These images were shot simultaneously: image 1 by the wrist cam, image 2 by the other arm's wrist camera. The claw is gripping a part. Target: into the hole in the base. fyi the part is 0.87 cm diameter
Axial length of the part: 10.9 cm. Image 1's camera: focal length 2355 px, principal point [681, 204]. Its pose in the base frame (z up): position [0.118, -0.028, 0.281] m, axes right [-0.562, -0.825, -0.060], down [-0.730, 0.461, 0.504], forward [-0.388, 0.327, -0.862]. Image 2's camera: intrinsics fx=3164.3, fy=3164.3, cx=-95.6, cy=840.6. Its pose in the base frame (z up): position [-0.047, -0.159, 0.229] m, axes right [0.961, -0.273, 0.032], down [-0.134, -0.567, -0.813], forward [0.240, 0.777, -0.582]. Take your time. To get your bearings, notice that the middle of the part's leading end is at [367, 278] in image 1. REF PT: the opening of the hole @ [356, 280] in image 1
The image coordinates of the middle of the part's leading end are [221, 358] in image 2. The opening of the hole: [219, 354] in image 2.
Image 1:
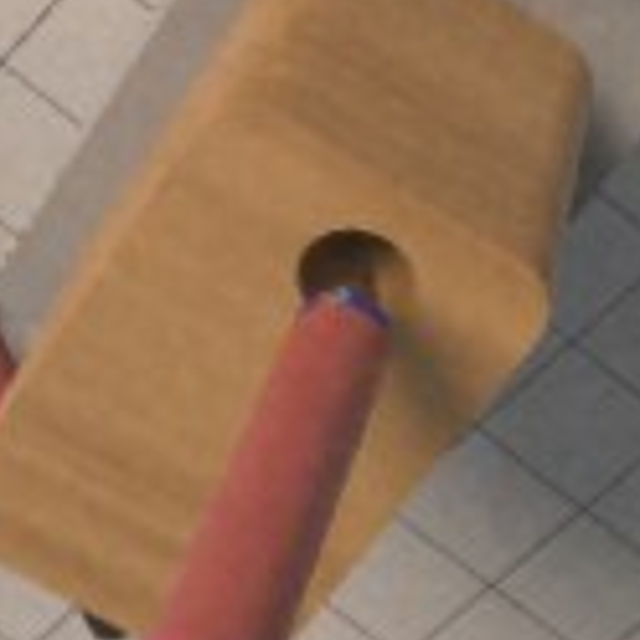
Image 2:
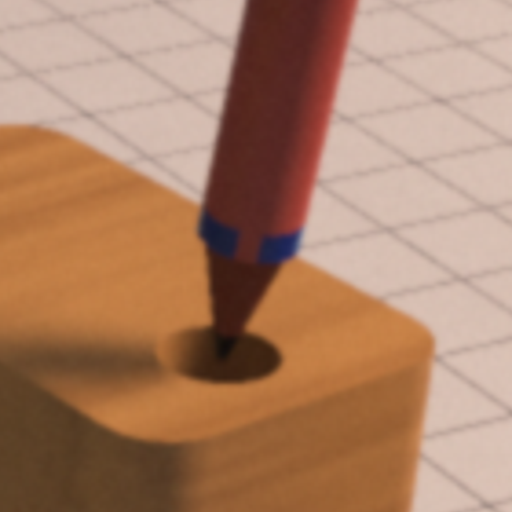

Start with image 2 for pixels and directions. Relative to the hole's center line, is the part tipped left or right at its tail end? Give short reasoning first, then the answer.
Leading end at [221, 358]
30 mm back along its center line: [296, 25]
If it were straight, that would be at [255, 16]
The difference has a component of 41.8 px right
At about 12.72 px/mm, that's 41.8 / 12.72 = 3.3 mm
Its tail end leans asin(3.3 / 30) = 6° that way, so its leading end points left
Answer: Right
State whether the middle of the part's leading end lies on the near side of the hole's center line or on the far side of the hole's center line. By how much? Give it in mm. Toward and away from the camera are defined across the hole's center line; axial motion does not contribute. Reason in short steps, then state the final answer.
Image 2: leading end at [221, 358], hole at [219, 354]
Image 1: leading end at [367, 278], hole at [356, 280]
Let g be the gap along the axis, d the offset away from image 2's camera, and s the offset to the right in image 2
s ≈ 0.2 mm
In image 2 it looks -0.3 mm out along the axis: 0.89 g + 0.45 d = -0.3
In image 1 it looks 0.8 mm across the axis (right is positive): -0.86 d - 0.51 s = 0.8
Solving: g = 0.2 mm, d = -1.0 mm
Answer: Near side, 1.0 mm
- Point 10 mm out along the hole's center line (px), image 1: [335, 343]
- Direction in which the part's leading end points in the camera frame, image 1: [0.05, -0.40, 0.91]
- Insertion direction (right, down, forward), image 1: [0.06, -0.50, 0.86]
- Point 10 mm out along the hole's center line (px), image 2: [230, 246]
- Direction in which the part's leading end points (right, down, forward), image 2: [-0.14, 0.78, 0.61]
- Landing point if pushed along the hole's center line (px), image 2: [220, 360]
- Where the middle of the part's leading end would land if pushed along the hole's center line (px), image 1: [367, 277]
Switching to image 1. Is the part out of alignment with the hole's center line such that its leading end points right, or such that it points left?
Right
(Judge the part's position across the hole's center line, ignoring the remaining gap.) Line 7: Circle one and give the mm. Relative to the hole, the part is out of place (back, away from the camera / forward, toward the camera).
Forward, toward the camera, 0.7 mm
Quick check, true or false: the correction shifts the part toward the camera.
False
